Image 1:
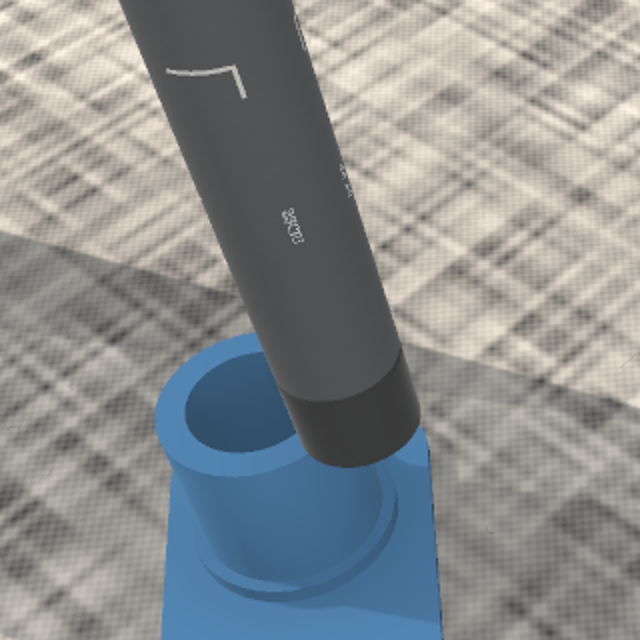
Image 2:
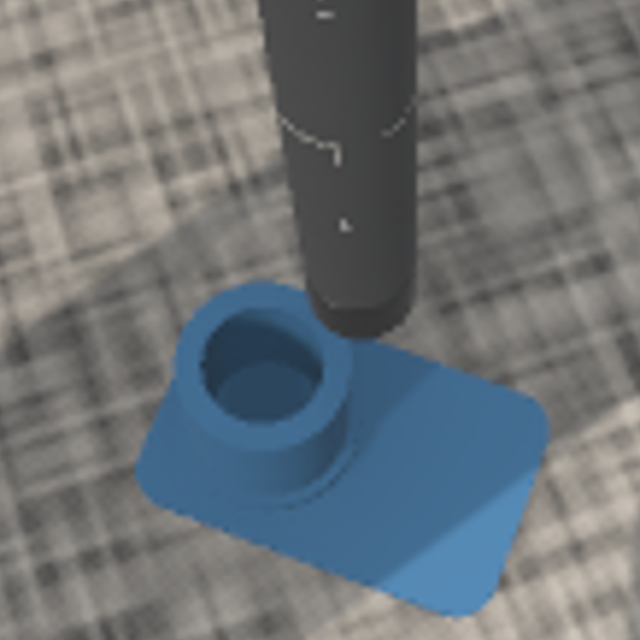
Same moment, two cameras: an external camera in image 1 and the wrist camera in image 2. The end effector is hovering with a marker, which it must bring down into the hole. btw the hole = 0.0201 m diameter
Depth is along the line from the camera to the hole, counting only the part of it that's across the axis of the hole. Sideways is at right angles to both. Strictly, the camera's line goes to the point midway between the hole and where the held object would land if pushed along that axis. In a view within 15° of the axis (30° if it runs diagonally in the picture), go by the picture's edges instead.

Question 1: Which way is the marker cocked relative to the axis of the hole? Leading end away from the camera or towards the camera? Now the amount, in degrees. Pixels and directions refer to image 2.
Away, 1.3 degrees
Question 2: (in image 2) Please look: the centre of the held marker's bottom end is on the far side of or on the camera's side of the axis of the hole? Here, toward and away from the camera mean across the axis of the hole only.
Far side
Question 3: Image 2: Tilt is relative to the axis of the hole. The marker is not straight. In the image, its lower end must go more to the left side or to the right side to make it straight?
left
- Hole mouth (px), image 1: (252, 401)
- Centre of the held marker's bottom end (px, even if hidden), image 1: (362, 425)
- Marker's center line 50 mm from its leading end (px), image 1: (262, 152)
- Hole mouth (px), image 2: (262, 364)
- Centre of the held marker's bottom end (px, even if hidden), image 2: (361, 290)
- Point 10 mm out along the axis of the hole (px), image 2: (260, 341)
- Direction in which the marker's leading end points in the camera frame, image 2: [0.06, 0.34, 0.94]
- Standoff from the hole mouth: 3.1 mm
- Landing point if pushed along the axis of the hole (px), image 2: (361, 298)
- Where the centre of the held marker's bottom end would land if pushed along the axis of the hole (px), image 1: (366, 439)
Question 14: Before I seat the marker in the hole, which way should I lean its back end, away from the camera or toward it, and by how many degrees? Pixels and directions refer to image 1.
Toward the camera, by 3.0 degrees.
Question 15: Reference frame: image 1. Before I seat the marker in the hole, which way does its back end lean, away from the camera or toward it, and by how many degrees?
Away from the camera, by 3.0 degrees.
